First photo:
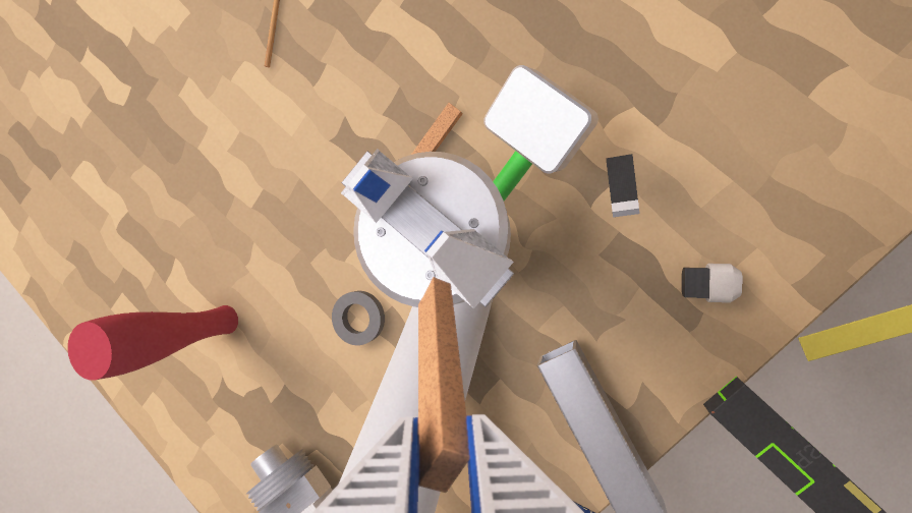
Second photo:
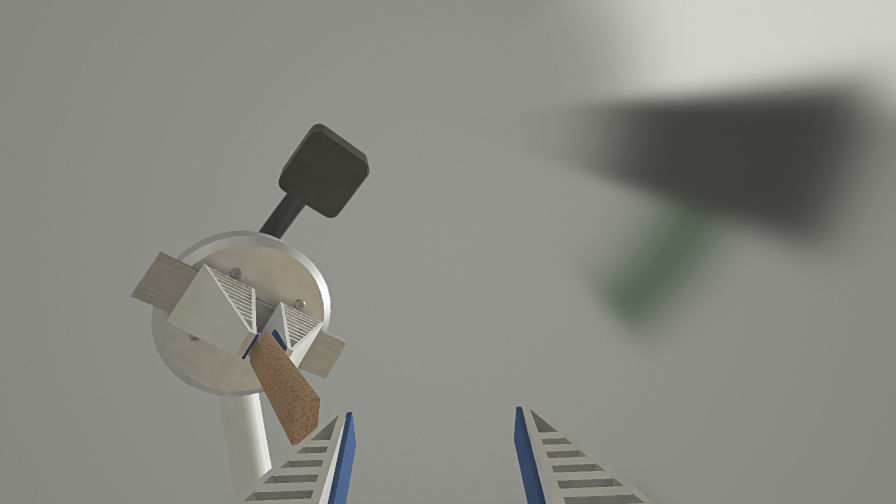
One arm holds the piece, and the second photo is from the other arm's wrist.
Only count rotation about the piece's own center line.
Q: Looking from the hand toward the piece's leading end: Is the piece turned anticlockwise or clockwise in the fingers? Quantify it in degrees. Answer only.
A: 26 degrees clockwise

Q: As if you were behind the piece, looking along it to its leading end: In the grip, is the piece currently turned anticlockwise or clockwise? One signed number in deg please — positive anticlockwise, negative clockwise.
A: -26
